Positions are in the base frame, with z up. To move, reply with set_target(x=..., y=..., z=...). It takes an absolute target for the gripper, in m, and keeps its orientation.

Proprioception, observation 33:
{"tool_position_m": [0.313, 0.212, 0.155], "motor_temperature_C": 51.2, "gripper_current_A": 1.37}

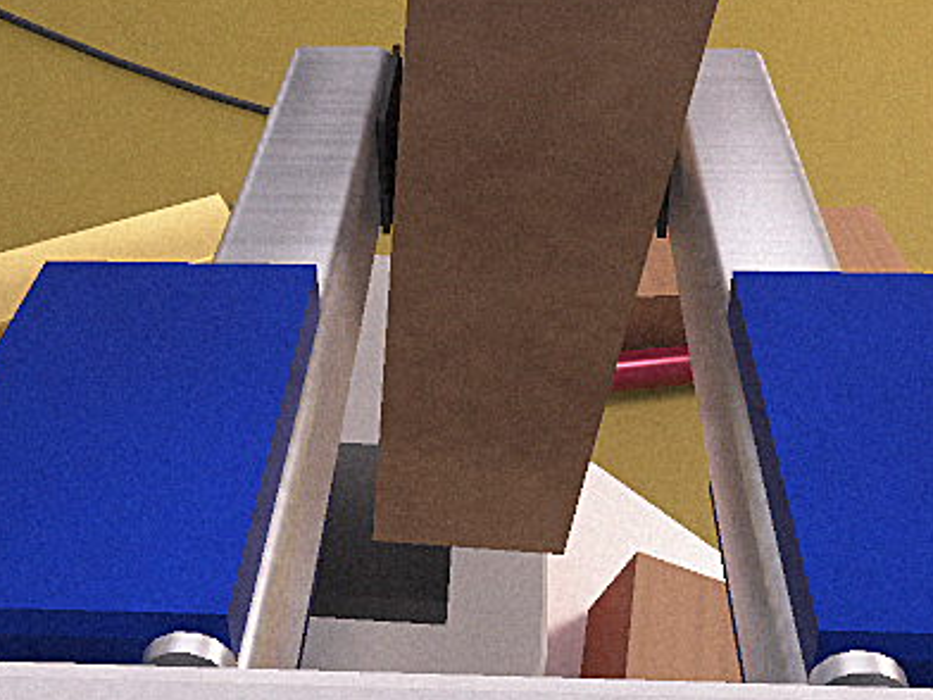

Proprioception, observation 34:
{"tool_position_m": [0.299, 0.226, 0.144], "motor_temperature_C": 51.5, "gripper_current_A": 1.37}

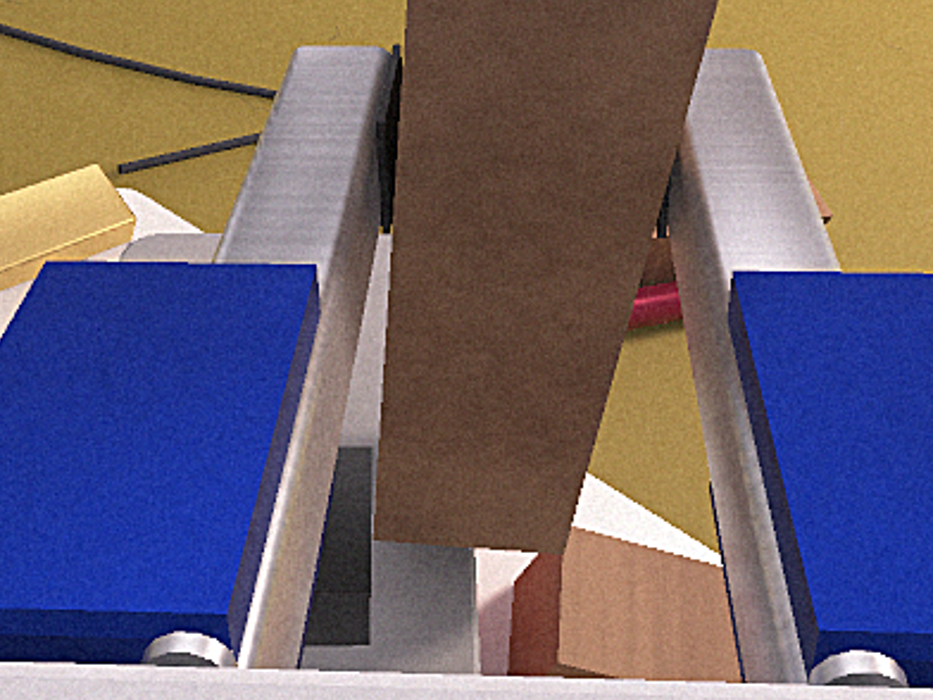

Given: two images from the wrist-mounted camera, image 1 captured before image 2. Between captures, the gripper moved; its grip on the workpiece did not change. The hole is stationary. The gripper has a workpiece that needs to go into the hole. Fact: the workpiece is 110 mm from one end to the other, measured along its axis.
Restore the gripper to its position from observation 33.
set_target(x=0.313, y=0.212, z=0.155)
